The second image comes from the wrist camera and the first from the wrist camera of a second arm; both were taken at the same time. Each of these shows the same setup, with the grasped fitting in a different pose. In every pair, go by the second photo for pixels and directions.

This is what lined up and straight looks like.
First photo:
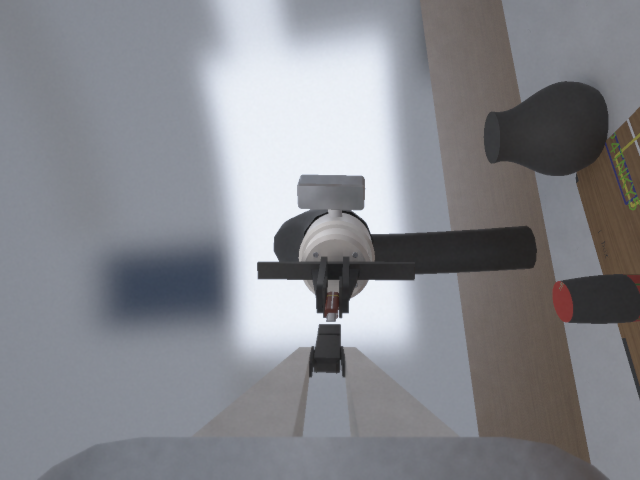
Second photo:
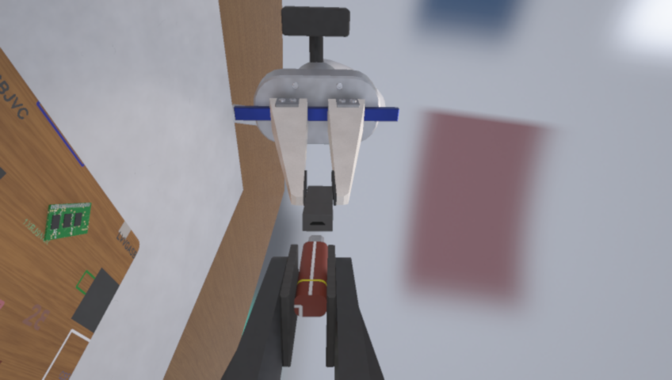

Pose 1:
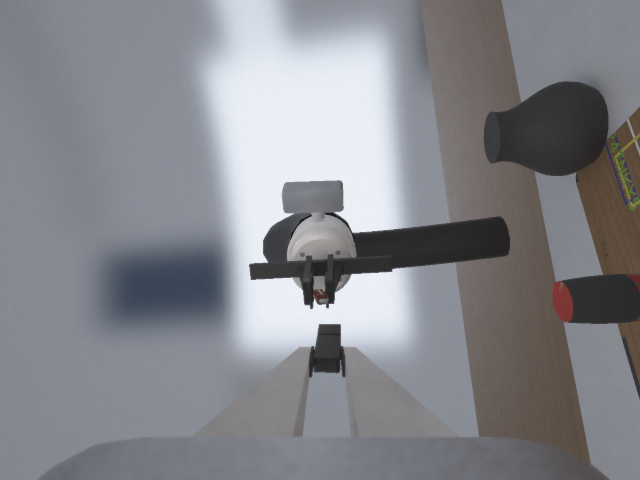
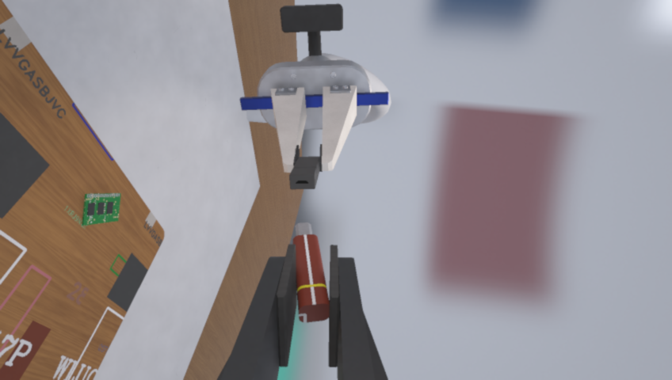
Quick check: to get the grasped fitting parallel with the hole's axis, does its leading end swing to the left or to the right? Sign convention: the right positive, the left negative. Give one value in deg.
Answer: 14
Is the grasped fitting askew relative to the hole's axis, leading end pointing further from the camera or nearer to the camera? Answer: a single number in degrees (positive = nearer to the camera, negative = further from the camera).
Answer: 8
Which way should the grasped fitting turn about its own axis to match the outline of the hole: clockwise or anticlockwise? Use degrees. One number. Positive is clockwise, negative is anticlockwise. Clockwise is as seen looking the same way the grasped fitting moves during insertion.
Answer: -3
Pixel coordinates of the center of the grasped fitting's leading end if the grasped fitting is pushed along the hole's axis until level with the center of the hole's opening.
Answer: [313, 184]
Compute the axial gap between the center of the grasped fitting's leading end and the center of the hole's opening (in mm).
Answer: 44.9 mm

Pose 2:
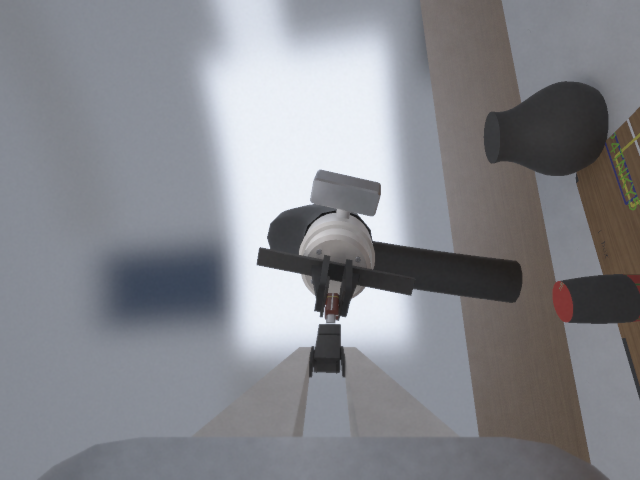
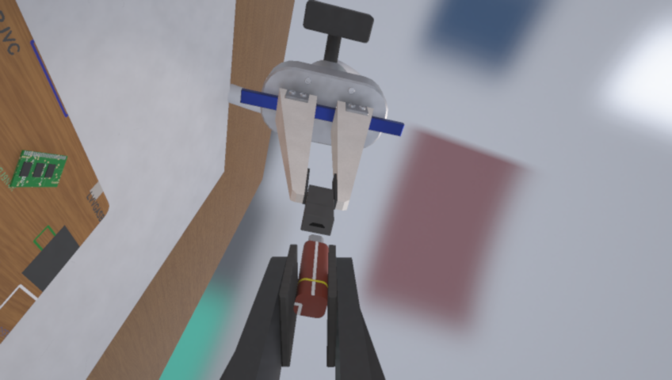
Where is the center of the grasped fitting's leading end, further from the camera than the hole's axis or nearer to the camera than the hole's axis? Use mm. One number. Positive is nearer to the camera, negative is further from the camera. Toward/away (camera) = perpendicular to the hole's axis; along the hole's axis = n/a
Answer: 0.0
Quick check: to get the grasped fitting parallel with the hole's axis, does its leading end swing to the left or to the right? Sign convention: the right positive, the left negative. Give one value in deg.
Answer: 0
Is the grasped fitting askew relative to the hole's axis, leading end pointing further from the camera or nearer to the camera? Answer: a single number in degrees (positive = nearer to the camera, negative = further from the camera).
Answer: 0
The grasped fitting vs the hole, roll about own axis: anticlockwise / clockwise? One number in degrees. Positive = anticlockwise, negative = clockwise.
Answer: 0
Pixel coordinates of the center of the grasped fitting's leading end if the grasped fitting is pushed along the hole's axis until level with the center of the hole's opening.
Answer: [317, 225]
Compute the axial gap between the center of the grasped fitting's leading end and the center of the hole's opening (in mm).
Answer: 9.6 mm

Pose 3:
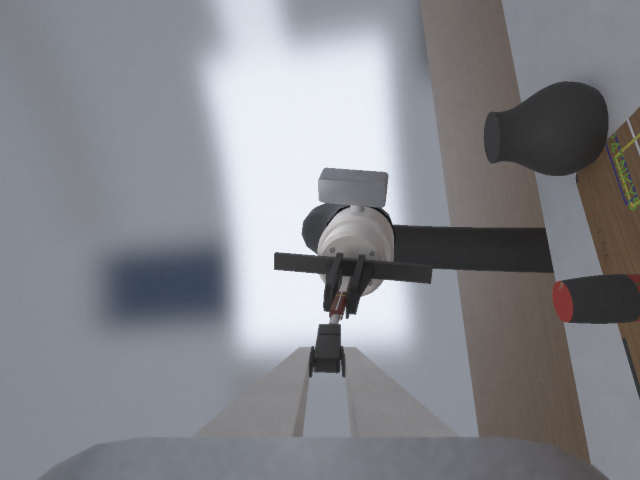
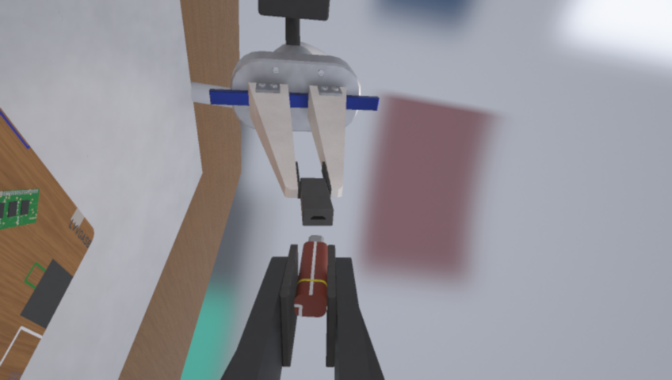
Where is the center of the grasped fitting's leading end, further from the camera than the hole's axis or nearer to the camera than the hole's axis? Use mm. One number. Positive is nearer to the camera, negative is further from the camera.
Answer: -1.3
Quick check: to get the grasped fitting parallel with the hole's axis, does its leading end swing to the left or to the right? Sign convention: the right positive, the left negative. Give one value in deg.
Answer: -6
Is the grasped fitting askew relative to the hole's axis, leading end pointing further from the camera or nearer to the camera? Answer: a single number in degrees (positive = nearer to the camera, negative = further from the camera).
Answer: -4
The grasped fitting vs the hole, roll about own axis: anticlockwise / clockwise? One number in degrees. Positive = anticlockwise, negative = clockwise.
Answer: 0
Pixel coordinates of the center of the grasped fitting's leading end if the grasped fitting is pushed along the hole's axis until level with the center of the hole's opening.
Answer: [314, 221]
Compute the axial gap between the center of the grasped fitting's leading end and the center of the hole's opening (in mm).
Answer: 12.0 mm
